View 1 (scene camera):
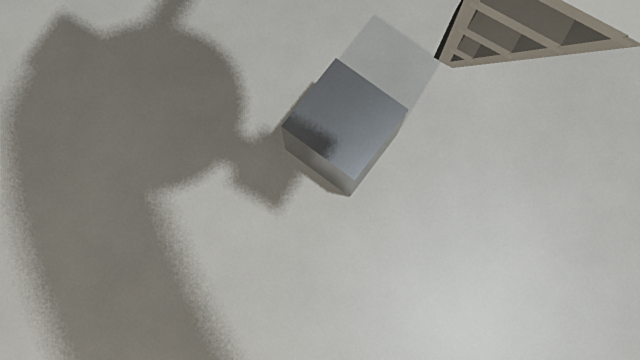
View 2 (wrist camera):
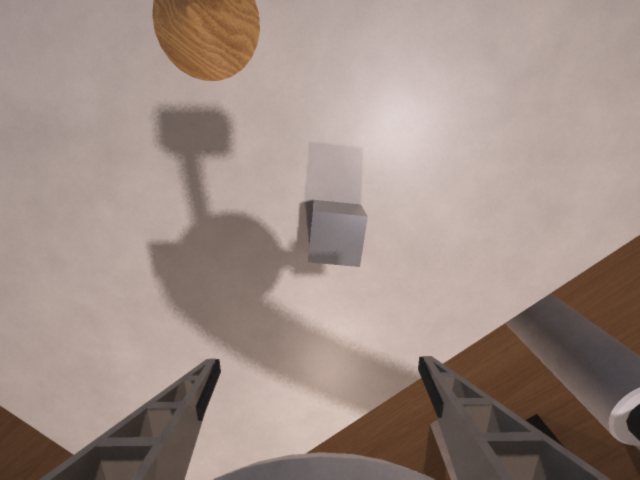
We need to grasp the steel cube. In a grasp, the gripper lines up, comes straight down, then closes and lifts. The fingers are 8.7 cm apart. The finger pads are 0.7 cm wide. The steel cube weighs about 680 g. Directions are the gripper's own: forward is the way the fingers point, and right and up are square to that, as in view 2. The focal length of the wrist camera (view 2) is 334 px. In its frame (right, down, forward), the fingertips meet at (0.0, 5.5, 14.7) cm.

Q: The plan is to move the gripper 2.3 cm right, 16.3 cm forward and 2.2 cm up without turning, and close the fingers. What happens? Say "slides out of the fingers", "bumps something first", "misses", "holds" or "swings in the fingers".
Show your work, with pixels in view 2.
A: Open fingertips: (294, 219) and (392, 218)
Their height above the table: 1.9 cm
Way in: clear.
The fingers overlap it by 2.5 cm from their tips.
Width at the pads: 4.5 cm
Once gripped, the pads press on it about 10° from head-on.
Weight: about 680 g
Center of mass: (335, 231), 1.1 cm horizontally from the middle of where it's gripped
The pads can hold that.
Answer: holds
